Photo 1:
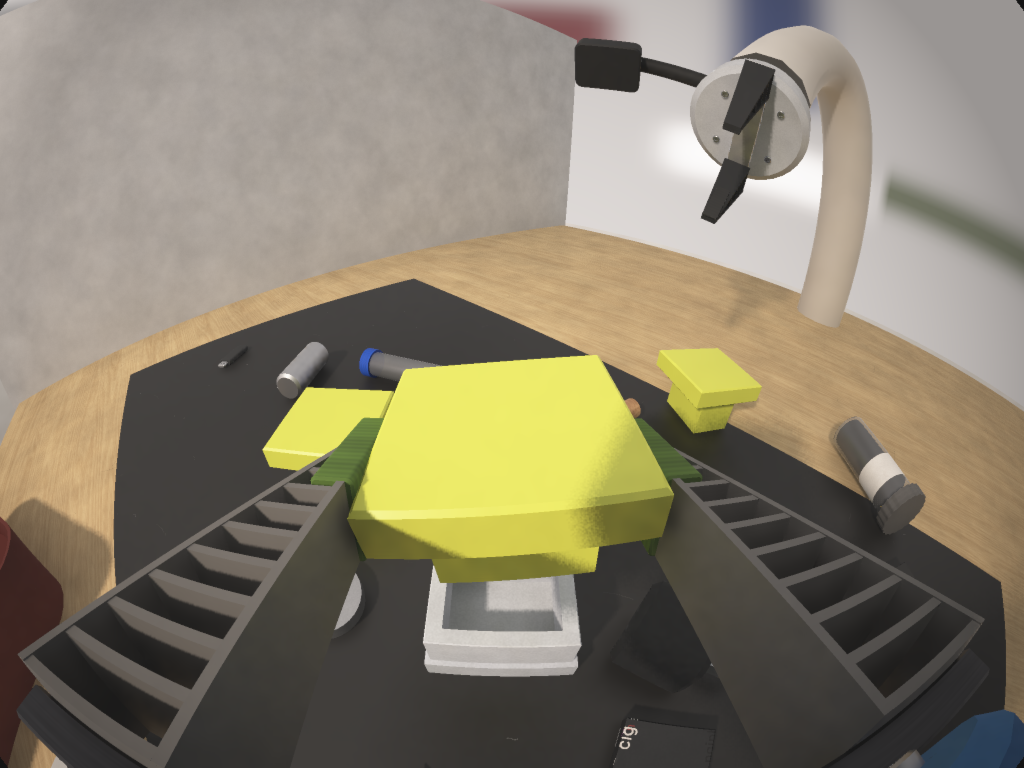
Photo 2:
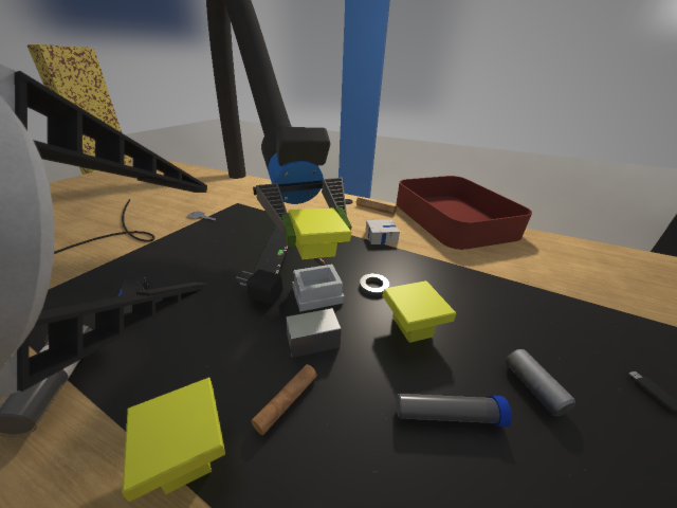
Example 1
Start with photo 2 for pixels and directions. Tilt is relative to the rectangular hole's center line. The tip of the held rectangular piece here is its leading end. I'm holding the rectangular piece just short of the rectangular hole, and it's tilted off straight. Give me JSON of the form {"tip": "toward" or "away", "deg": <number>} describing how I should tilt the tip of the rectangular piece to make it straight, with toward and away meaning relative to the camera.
{"tip": "toward", "deg": 2}
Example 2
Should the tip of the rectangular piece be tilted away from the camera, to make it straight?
No
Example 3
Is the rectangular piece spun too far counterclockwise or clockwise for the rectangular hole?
Counterclockwise
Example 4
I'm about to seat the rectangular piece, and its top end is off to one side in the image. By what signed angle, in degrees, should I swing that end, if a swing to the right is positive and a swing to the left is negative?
-6°
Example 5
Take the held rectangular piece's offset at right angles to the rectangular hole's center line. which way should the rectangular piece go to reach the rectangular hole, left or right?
right
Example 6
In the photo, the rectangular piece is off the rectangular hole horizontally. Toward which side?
The left side
